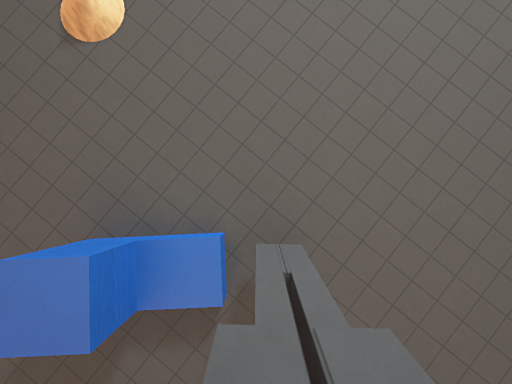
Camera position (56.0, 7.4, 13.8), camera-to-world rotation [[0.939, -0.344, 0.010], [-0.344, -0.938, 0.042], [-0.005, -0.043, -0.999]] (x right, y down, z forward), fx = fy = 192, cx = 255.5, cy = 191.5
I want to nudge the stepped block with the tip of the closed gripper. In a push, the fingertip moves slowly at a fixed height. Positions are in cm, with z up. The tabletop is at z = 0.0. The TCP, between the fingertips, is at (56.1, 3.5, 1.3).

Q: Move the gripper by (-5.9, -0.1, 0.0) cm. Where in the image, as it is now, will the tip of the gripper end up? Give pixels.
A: (192, 288)

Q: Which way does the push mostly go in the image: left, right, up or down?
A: left

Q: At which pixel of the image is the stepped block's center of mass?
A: (119, 278)

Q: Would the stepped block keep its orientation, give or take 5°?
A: No.

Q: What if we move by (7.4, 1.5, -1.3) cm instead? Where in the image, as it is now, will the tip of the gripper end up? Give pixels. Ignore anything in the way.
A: (365, 194)

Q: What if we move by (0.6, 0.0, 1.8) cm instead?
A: (292, 260)

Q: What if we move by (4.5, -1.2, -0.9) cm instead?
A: (343, 246)

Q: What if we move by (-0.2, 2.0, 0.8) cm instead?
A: (264, 229)
